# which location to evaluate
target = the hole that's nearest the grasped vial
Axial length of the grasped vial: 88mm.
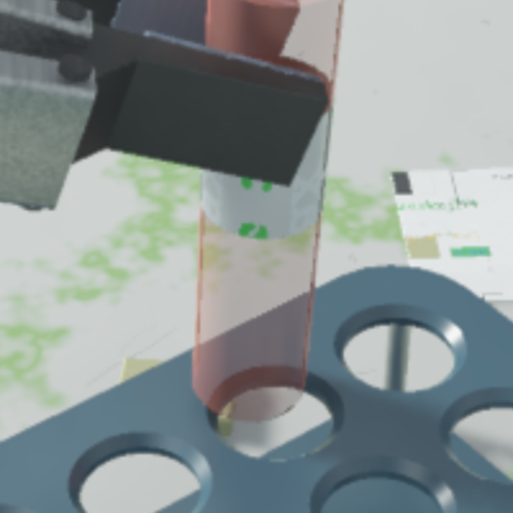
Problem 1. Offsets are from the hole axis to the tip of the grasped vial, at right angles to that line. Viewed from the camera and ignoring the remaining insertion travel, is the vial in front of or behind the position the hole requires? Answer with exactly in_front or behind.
behind
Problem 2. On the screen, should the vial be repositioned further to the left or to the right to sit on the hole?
It should be repositioned further to the right.
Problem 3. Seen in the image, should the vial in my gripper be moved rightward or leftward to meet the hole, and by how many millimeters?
Rightward, 5.1 mm
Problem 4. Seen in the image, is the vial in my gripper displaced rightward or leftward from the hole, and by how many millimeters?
Leftward, 5.1 mm
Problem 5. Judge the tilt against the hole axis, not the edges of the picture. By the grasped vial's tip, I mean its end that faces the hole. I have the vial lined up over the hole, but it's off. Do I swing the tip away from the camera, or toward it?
Toward the camera.
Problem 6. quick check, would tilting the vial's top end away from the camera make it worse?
no
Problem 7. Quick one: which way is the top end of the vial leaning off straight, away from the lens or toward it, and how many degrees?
Toward the lens, 2°
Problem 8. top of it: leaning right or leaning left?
right
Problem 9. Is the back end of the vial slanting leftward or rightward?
It slants rightward.
